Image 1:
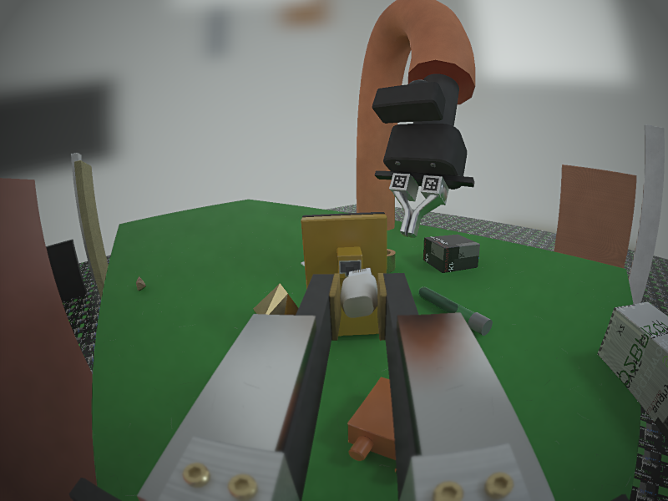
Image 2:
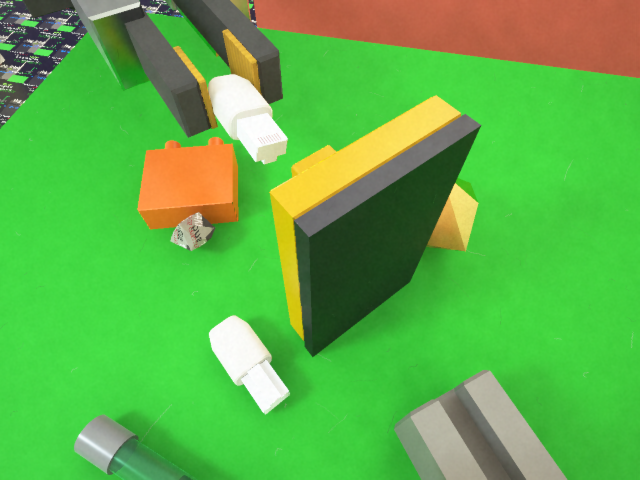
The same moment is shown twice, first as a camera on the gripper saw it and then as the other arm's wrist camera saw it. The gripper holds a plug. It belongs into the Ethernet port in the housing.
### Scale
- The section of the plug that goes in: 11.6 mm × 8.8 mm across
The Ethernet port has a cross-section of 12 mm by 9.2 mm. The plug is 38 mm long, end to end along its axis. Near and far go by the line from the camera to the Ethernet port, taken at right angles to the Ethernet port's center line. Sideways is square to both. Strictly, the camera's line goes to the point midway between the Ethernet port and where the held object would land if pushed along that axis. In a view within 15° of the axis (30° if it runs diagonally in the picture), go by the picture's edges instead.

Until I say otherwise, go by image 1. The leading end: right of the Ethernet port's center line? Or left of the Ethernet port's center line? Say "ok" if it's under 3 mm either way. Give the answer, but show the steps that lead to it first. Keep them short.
Leading end at (360, 275), Ethernet port at (350, 267)
Gap along the axis ≈ 14.4 mm
Pushed straight in, it lands at (358, 266)
Its miss has a component of 8.8 px right
Scale that way ≈ 1.67 px/mm
Offset = 8.8 / 1.67 = 5.3 mm
Final answer: Right
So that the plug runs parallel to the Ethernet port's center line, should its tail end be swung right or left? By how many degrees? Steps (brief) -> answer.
Leading end at (360, 275)
30 mm back along its center line: (359, 299)
If it were straight, that would be at (366, 299)
The difference has a component of 6.9 px left
At about 2.18 px/mm, that's 6.9 / 2.18 = 3.2 mm
Its tail end leans asin(3.2 / 30) = 6° that way, so its leading end points right
Final answer: 6° right
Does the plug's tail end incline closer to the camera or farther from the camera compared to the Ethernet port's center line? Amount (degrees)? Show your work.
If it were straight, the plug would be seen about 23° from end-on
It's seen about 22° from end-on
Its tail end leans 23 - 22 = 1° closer to the camera, so its leading end points farther from the camera
Final answer: 1° closer
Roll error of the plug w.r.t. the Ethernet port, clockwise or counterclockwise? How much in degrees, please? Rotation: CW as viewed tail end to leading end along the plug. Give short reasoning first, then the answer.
Across its leading end, its midline runs from (350, 277) to (371, 273)
Matched to the Ethernet port, that would run from (350, 275) to (371, 275)
So it's rolled about 11° counterclockwise
Final answer: 11° counterclockwise
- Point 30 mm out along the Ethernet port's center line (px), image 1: (352, 287)
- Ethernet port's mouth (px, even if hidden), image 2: (310, 170)
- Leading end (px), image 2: (272, 150)
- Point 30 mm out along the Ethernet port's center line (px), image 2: (259, 119)
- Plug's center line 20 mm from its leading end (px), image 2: (245, 115)
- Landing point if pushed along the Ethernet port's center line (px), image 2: (297, 176)
